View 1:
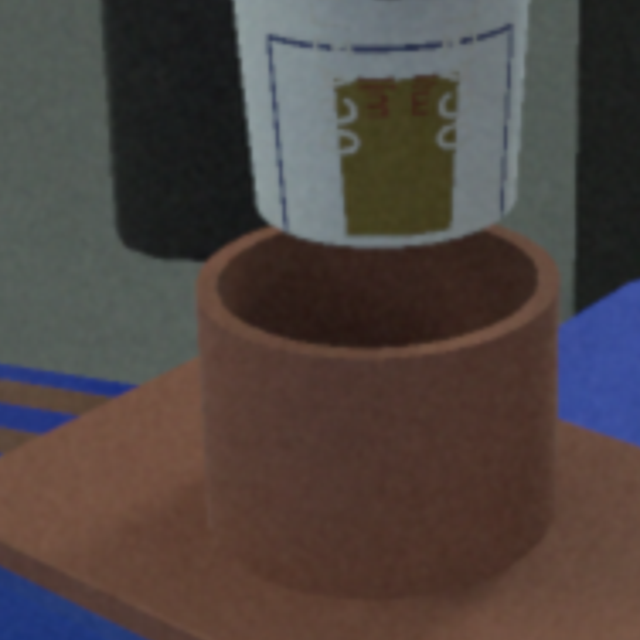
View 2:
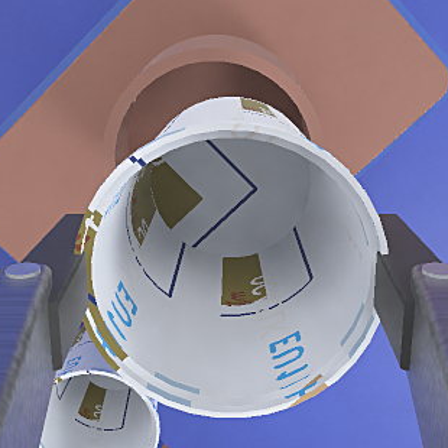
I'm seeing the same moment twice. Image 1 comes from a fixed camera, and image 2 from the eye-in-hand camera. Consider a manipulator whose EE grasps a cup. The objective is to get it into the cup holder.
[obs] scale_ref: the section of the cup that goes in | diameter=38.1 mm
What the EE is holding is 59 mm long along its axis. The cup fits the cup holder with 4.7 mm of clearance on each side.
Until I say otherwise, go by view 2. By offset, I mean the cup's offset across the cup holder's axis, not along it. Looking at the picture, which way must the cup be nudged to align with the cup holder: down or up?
Up
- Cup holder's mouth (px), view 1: (378, 276)
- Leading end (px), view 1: (387, 196)
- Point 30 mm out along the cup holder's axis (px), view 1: (374, 84)
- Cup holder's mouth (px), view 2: (213, 161)
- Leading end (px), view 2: (230, 180)
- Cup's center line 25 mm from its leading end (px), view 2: (231, 213)
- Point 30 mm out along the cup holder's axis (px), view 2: (210, 196)
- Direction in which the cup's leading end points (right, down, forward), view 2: [0.00, -0.30, 0.95]
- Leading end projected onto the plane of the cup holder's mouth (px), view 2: (230, 168)
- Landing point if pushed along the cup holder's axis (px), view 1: (388, 264)
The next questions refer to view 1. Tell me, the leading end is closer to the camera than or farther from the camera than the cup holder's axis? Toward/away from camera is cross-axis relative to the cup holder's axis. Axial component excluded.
Farther
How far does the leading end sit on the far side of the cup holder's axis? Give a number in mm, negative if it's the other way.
4.3
